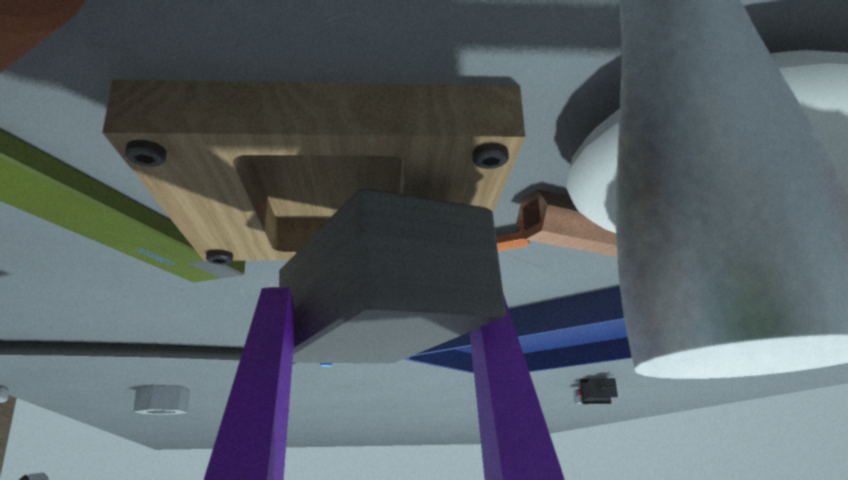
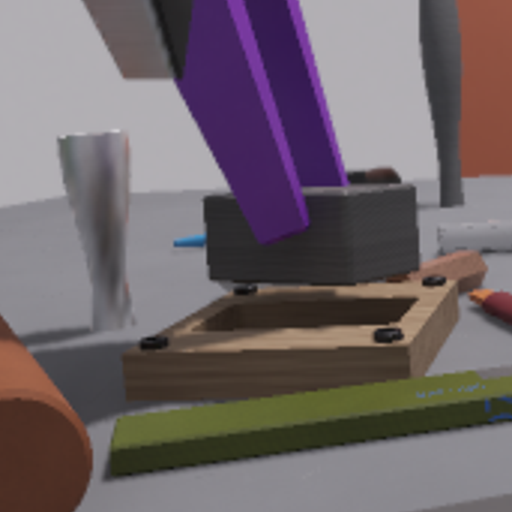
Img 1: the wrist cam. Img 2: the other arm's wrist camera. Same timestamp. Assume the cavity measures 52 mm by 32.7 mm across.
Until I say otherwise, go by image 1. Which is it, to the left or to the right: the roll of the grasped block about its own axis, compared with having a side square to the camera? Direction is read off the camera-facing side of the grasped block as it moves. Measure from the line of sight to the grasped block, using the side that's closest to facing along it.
right
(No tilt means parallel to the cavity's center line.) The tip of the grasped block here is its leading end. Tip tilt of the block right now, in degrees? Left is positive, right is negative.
+3°
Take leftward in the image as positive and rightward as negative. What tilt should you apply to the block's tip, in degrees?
-3°
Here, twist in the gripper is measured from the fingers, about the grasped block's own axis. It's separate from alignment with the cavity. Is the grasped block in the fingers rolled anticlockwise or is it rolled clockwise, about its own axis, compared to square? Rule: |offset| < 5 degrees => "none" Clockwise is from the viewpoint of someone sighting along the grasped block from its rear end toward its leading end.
clockwise
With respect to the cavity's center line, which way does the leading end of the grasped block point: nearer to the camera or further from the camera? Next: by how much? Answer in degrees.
0 degrees
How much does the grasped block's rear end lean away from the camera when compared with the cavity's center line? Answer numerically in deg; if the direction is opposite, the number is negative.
0
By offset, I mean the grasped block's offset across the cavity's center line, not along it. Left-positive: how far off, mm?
-10.6 mm
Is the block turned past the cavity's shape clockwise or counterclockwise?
clockwise
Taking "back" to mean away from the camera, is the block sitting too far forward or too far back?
too far forward
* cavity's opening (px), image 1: (329, 212)
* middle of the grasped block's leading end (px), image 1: (376, 241)
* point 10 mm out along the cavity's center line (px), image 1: (327, 253)
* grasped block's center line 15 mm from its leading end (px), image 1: (380, 307)
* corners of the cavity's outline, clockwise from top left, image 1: (229, 154), (406, 155), (398, 251), (273, 252)
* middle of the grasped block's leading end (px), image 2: (313, 276)
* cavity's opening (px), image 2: (308, 313)
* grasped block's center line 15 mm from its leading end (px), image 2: (309, 218)
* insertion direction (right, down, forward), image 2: [0.08, 0.99, 0.11]
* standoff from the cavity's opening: 7.5 mm
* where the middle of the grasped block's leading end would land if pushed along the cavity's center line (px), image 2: (316, 304)
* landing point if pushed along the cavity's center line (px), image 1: (376, 210)
